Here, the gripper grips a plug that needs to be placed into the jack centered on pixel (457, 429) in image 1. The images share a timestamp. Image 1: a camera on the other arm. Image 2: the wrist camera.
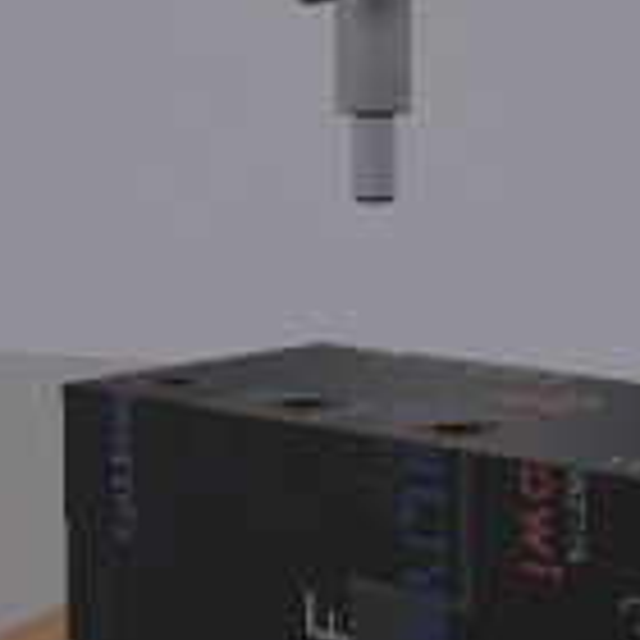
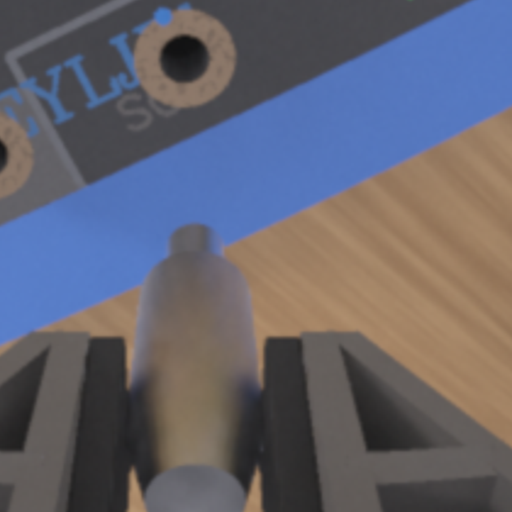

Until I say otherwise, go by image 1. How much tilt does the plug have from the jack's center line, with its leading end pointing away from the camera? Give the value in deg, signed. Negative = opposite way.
-5
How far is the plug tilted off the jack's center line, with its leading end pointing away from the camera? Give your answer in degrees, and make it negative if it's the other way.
-5
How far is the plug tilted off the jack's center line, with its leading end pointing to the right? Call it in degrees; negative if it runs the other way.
-1
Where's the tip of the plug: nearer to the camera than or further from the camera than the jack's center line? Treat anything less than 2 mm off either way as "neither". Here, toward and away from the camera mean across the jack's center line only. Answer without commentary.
Nearer
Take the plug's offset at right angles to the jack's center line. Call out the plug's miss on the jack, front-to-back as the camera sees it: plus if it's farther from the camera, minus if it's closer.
-2.7 mm
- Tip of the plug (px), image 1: (373, 202)
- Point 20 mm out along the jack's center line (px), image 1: (455, 266)
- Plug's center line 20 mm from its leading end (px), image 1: (374, 38)
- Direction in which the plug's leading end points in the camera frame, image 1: [0.00, 1.00, -0.08]
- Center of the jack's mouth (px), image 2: (184, 59)
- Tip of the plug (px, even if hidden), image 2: (195, 246)
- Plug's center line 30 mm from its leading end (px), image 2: (195, 430)
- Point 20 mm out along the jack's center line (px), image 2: (198, 116)
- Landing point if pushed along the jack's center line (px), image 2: (176, 138)
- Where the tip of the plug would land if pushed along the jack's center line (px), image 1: (378, 434)
